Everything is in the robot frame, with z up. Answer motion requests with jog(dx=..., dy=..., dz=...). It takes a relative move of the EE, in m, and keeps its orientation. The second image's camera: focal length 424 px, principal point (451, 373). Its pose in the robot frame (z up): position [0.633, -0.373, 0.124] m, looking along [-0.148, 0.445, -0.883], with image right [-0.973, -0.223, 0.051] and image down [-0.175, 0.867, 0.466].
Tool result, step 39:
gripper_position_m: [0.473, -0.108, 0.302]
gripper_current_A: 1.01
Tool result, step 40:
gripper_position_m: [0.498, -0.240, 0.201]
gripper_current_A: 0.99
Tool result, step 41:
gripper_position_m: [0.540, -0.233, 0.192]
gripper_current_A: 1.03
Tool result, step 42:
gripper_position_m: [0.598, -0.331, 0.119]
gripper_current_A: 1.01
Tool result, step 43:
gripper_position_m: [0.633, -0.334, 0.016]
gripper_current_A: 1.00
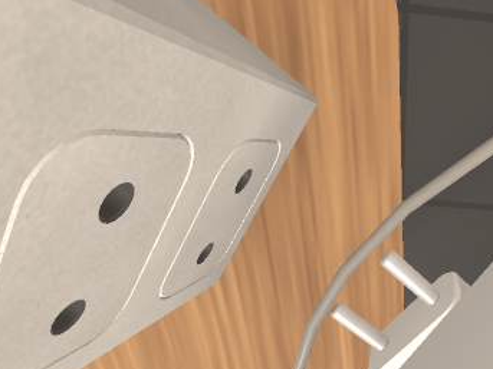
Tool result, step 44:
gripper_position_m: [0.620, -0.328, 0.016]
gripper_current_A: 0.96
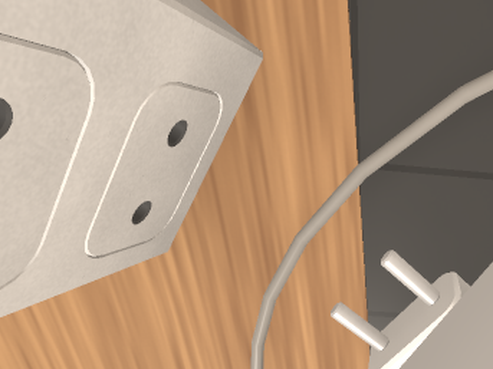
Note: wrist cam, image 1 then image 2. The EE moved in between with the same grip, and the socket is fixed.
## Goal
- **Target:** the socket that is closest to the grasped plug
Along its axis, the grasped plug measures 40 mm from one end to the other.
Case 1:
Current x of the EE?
0.620
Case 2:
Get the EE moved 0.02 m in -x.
jog(dx=-0.020, dy=0.000, dz=0.000)
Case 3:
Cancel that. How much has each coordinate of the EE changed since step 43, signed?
[-0.013, 0.006, 0.000]
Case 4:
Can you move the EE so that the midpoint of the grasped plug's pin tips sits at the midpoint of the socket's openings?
jog(dx=0.043, dy=-0.014, dz=0.001)
